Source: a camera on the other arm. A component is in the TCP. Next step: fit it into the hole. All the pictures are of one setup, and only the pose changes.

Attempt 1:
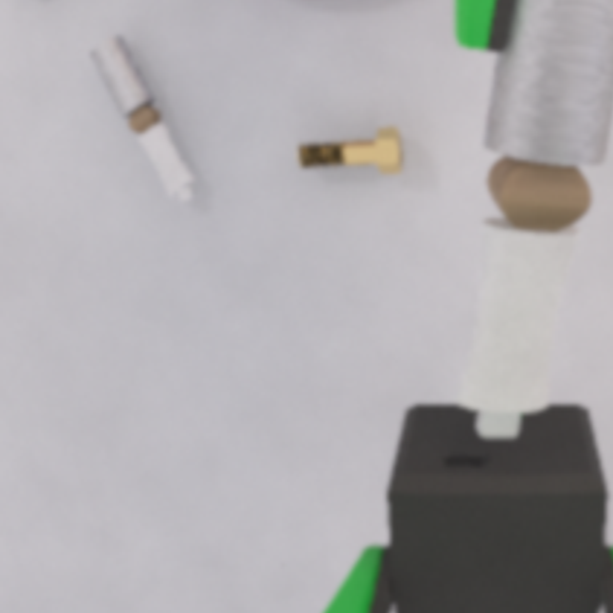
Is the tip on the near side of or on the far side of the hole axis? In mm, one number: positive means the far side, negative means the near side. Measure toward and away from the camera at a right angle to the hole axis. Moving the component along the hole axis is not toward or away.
0
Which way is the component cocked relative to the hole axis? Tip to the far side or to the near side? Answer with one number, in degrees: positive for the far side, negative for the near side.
3

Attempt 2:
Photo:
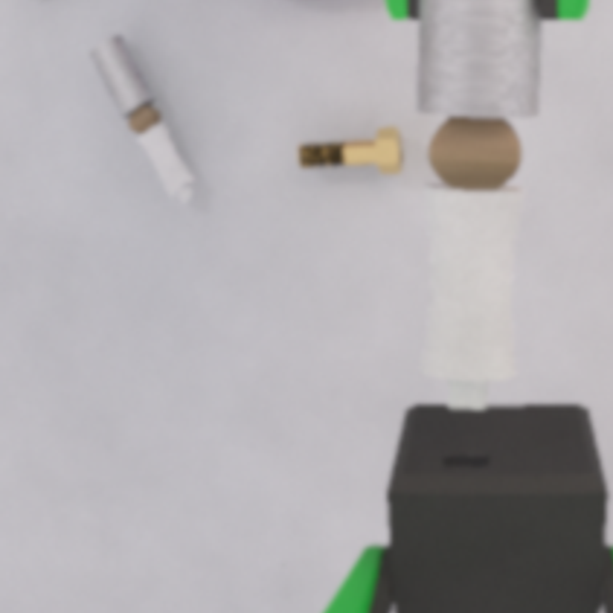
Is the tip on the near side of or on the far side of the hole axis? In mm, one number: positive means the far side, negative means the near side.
0
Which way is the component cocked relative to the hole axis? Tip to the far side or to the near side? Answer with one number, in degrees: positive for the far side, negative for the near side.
-1

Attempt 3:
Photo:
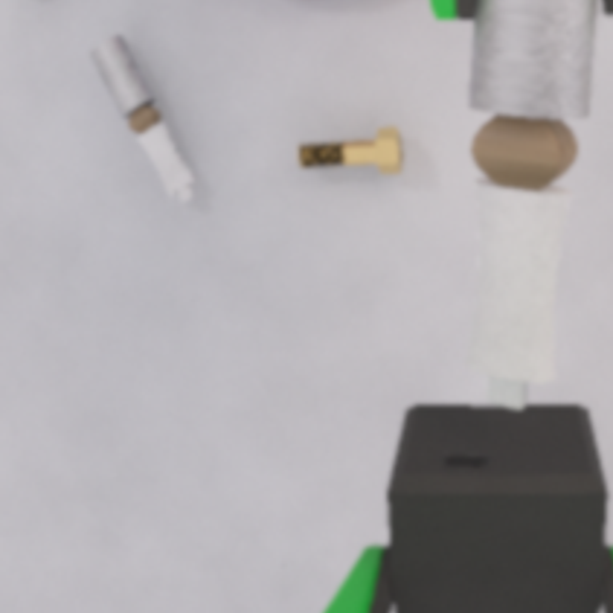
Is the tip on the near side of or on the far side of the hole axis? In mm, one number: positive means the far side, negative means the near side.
0
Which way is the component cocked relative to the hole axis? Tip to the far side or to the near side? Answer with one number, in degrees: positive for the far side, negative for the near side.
1

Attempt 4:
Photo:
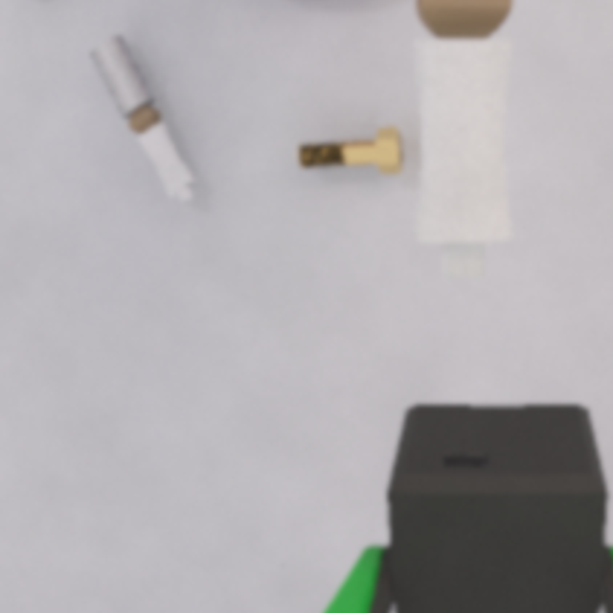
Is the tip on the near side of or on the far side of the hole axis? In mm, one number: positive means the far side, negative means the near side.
0
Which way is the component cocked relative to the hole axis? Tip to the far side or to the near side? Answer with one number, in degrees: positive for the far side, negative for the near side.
-4

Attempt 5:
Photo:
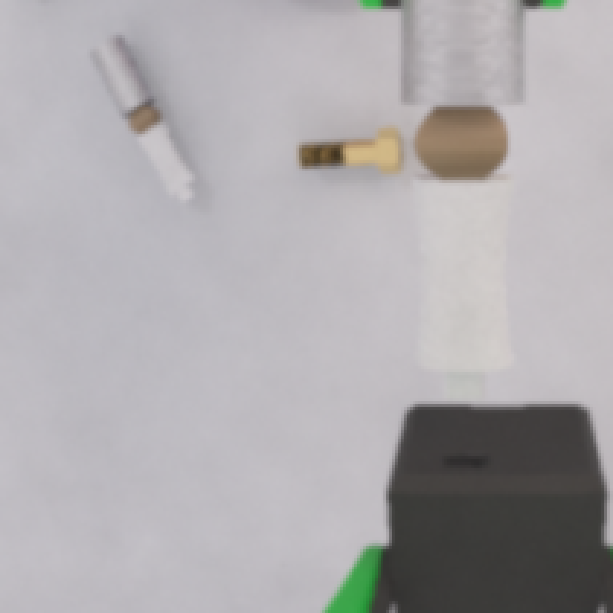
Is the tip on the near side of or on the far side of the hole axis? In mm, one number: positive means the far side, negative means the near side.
0
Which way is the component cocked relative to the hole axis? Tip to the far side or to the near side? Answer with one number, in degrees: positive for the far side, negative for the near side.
0
